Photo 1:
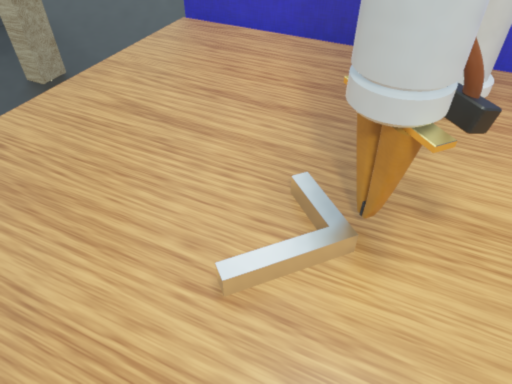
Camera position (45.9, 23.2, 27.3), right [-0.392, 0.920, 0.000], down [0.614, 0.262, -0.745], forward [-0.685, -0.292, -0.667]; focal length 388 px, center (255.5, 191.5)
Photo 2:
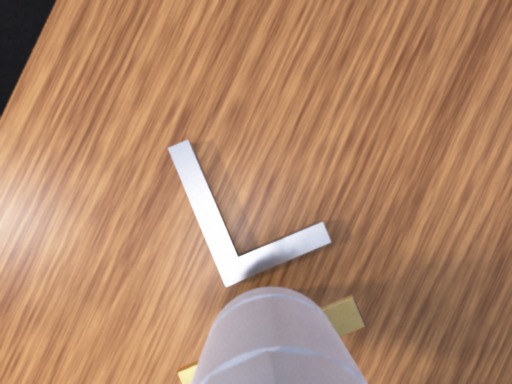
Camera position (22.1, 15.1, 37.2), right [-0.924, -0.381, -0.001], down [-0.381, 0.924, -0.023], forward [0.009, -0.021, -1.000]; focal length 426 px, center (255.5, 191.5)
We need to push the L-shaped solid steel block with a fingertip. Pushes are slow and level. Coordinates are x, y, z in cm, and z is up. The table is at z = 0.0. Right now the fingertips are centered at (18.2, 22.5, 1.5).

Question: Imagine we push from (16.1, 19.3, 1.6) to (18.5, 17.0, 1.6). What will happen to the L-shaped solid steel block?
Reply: It slides, and turns counterclockwise by about 10° (seen from above).
